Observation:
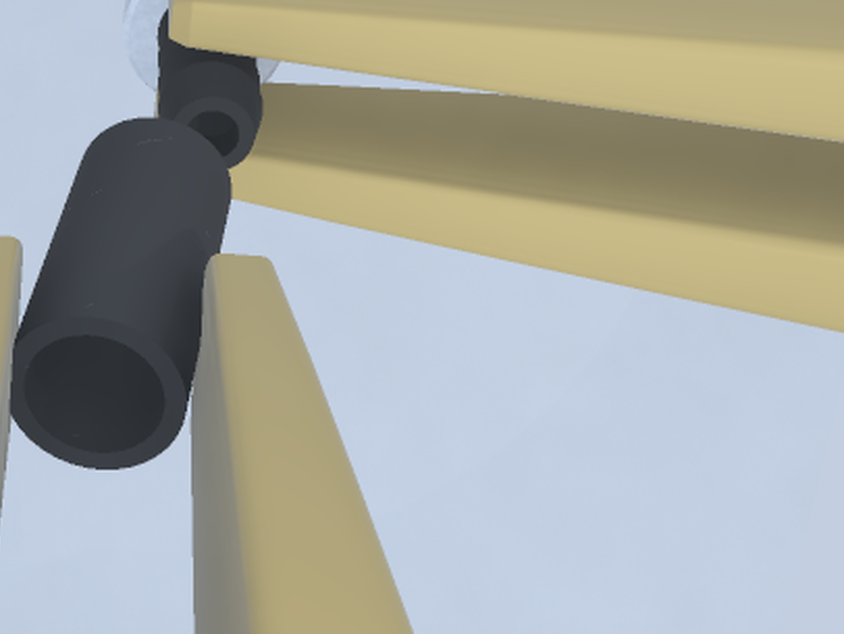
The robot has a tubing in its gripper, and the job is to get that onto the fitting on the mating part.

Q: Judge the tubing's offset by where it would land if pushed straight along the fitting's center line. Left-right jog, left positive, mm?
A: -5.7 mm

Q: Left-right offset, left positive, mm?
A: 5.7 mm

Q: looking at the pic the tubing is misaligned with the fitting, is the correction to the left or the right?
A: to the right

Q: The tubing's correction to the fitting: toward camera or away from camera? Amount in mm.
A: Away from camera, 0.7 mm.

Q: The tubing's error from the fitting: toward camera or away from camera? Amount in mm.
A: Toward camera, 0.7 mm.

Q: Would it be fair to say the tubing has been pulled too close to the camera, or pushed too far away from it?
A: pulled

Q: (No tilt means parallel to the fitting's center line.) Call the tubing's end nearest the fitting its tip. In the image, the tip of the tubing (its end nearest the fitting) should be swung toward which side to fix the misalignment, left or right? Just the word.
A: left
